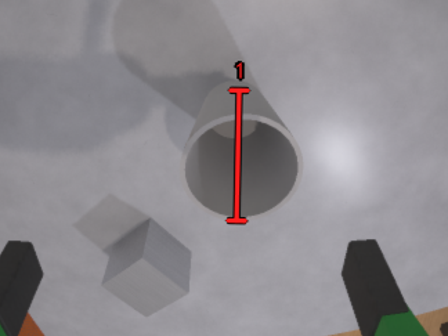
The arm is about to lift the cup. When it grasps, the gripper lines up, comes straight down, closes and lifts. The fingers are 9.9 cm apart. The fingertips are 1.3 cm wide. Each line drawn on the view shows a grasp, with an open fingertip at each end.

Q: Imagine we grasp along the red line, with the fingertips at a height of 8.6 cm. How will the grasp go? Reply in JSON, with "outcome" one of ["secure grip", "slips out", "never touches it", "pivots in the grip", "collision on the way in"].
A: {"outcome": "secure grip"}
